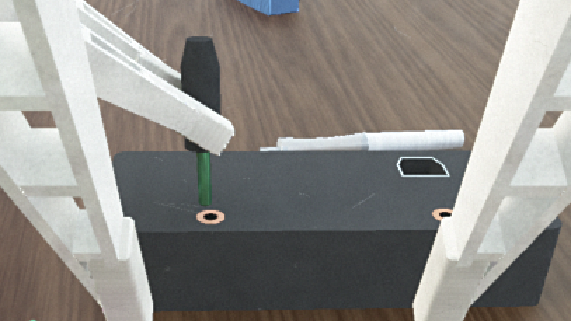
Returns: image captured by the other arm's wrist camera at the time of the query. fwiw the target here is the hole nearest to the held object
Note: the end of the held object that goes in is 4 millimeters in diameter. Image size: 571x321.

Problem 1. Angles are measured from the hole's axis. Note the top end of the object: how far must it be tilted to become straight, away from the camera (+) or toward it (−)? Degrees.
-5°
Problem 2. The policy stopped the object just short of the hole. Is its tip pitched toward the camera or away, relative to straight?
Its tip is pitched toward the camera.
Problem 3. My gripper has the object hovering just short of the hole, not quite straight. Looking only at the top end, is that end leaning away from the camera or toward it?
Away from the camera.
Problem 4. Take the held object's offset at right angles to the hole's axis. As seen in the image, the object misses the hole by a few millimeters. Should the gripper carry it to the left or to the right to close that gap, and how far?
To the right, 1.5 mm
